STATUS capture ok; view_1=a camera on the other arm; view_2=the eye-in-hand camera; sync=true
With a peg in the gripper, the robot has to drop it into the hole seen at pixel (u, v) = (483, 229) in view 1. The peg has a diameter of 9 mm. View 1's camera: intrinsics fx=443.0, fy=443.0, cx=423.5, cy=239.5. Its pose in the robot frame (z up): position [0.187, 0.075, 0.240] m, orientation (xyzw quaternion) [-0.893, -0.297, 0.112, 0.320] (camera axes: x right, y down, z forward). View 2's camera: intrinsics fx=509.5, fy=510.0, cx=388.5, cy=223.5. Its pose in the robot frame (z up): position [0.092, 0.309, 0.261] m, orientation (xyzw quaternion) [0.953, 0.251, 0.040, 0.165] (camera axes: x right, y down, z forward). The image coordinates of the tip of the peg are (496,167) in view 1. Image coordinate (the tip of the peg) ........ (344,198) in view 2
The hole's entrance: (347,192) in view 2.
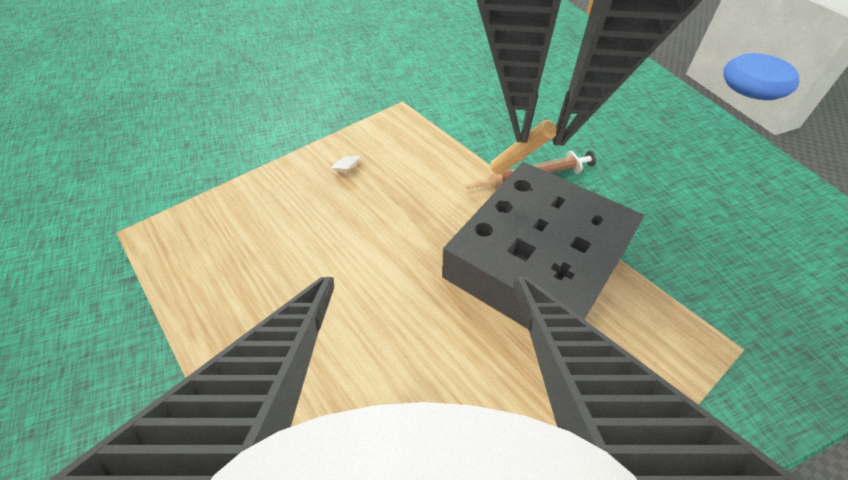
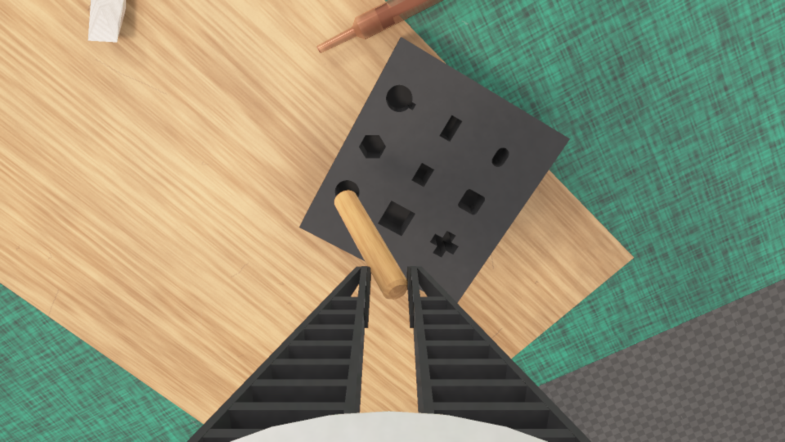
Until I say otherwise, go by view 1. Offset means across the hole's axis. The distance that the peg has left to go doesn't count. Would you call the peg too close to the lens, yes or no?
No

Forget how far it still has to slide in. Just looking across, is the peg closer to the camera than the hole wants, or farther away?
farther away

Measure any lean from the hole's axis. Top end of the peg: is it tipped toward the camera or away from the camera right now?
toward

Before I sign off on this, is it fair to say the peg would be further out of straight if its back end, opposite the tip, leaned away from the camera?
No

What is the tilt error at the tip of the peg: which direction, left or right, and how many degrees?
Left, 25°

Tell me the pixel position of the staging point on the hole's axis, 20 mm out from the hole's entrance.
(486,207)

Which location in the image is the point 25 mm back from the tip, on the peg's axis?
(520,149)

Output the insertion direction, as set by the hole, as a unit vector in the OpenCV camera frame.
[0.01, 0.64, 0.77]

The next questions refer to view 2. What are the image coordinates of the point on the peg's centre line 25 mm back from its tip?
(368,240)

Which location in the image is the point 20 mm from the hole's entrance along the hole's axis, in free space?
(343,204)

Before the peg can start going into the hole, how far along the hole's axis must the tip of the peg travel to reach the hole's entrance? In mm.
42.2 mm

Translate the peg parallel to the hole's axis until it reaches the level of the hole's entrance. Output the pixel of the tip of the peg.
(352,171)

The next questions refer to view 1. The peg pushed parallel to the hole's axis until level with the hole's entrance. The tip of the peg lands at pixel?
(488,218)
